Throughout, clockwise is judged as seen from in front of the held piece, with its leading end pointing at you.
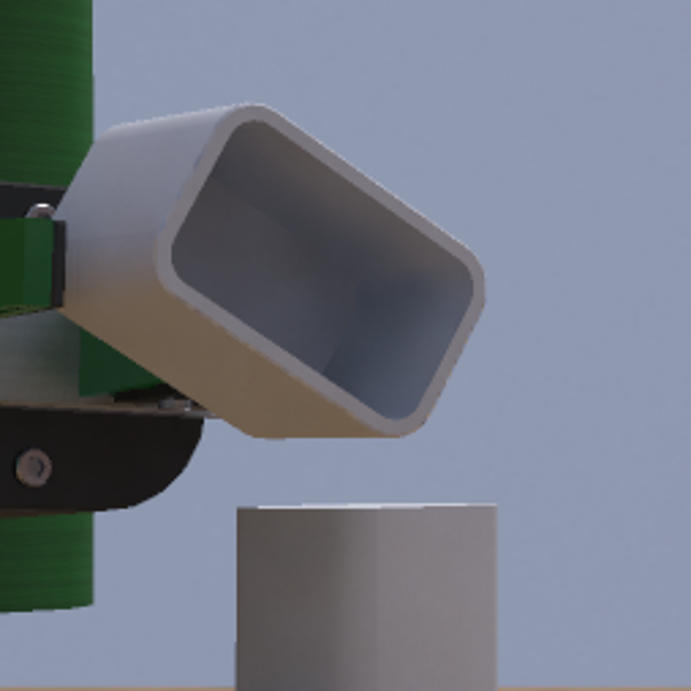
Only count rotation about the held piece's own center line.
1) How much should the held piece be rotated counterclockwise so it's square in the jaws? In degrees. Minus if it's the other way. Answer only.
28

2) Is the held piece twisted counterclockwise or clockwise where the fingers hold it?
Clockwise
